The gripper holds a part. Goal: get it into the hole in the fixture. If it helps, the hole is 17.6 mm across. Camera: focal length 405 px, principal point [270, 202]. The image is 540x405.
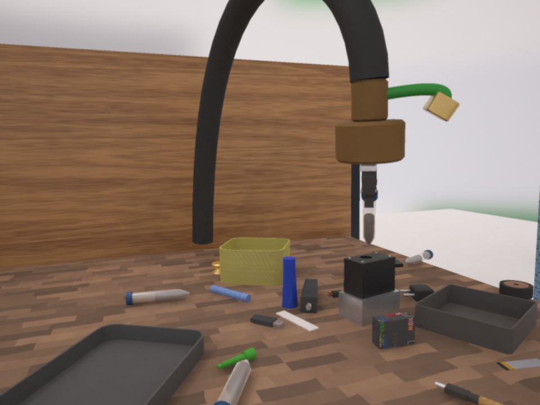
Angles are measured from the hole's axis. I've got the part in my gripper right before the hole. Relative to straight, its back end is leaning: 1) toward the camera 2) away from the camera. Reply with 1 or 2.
1
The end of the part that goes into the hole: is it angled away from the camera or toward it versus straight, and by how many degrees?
Away from the camera, 35°
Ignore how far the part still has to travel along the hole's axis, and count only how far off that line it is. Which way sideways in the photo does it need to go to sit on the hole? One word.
left
